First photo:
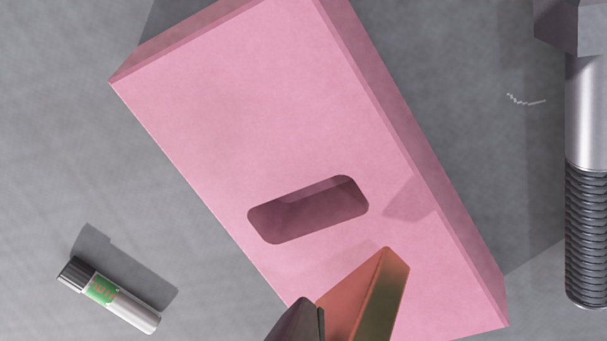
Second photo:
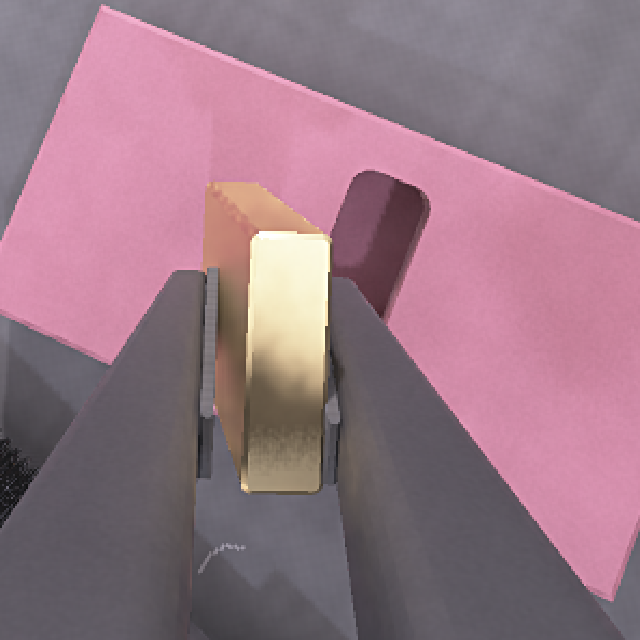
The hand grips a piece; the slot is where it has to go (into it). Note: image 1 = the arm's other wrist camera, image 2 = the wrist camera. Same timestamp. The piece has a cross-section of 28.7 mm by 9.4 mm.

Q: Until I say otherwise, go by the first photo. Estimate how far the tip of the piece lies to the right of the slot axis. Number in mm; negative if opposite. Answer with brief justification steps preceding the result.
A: Leading end at (361, 285), slot at (306, 211)
Gap along the axis ≈ 11.9 mm
Pushed straight in, it lands at (365, 254)
Its miss has a component of 66.4 px to the right
Scale that way ≈ 3.64 px/mm
Offset = 66.4 / 3.64 = 18.2 mm
Answer: 18.2
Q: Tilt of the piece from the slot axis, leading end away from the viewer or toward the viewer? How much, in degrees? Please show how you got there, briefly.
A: If it were straight, the piece would be seen about 46° from end-on
It's seen about 34° from end-on
Its tail end leans 46 - 34 = 12° toward the viewer, so its leading end points away from the viewer
Answer: away, 12 degrees
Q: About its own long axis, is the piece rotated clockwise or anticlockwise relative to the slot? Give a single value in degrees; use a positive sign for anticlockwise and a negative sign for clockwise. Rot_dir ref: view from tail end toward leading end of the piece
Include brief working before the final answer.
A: Across its leading end, its midline runs from (350, 275) to (372, 296)
Matched to the slot, that would run from (354, 272) to (368, 298)
So it's rolled about 20° anticlockwise
Answer: 20
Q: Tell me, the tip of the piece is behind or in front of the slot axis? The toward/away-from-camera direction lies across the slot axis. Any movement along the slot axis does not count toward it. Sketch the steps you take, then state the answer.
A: Leading end at (361, 285), slot at (306, 211)
Gap along the axis ≈ 11.9 mm
Pushed straight in, it lands at (365, 254)
Its miss has a component of 31.1 px away from the viewer
Scale that way ≈ 2.73 px/mm
Offset = 31.1 / 2.73 = 11.4 mm
Answer: behind
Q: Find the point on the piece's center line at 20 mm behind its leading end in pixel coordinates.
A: (343, 329)
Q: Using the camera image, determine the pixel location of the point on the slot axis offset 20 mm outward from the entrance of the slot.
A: (293, 262)
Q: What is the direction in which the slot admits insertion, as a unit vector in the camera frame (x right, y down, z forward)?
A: [0.17, -0.58, 0.80]
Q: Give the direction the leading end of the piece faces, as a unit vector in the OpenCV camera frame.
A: [0.29, -0.37, 0.88]
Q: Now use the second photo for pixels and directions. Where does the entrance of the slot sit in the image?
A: (361, 270)
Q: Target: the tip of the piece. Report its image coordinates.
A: (229, 269)
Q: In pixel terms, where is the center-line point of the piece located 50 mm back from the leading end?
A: (278, 348)
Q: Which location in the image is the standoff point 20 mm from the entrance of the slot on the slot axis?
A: (361, 282)
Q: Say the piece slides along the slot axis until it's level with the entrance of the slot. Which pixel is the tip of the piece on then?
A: (237, 263)
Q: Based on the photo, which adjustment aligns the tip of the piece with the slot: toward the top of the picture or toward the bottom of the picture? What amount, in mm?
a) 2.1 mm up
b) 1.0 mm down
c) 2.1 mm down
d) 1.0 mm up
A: b
